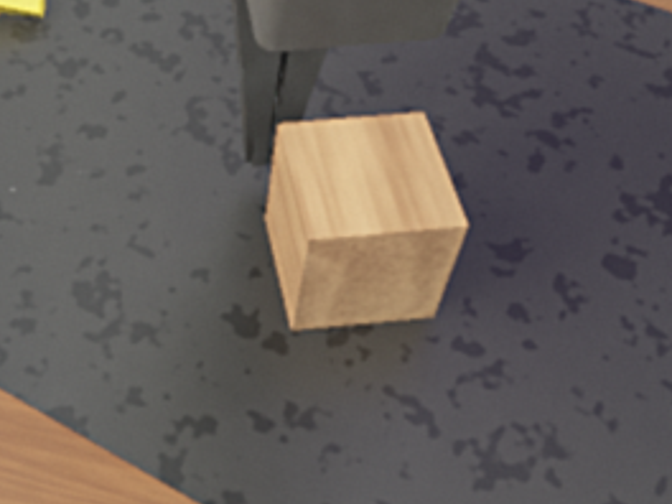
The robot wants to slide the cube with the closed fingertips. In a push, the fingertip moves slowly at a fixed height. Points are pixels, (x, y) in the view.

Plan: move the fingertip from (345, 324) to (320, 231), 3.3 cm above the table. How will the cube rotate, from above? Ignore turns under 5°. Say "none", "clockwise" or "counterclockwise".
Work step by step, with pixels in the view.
In the view, it goes mostly up.
The center of mass is at (357, 221). Projected to the push's height, it's at (362, 201).
The push's line passes left of the center of mass.
Pushing up, left of the center of mass, turns it clockwise.
Answer: clockwise
